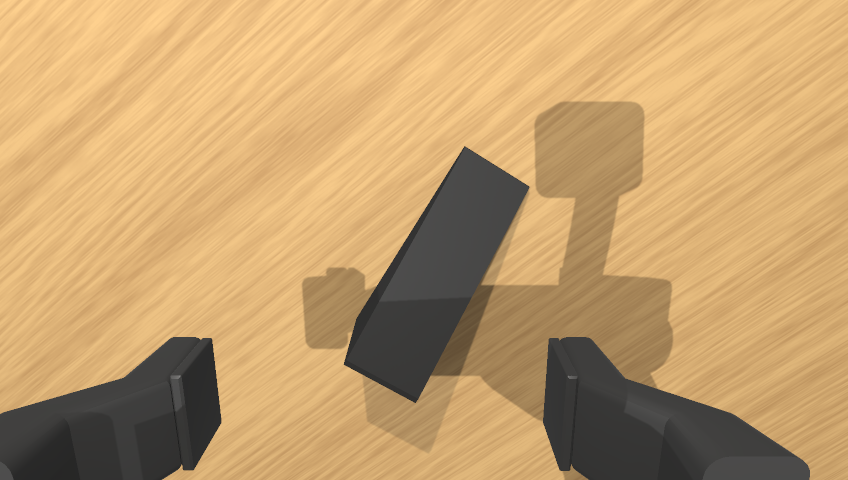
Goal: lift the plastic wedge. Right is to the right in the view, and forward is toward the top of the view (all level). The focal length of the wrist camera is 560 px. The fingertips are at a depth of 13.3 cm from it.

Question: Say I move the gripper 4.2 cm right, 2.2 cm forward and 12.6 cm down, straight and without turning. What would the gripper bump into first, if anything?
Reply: The table

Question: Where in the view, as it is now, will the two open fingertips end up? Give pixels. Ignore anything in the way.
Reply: (408, 189) and (584, 189)

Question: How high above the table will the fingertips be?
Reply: -3.2 cm

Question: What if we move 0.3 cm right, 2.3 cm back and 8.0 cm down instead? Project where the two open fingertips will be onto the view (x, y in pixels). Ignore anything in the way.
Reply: (304, 327) and (506, 327)

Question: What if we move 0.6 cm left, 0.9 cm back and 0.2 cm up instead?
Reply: (191, 420) and (518, 420)
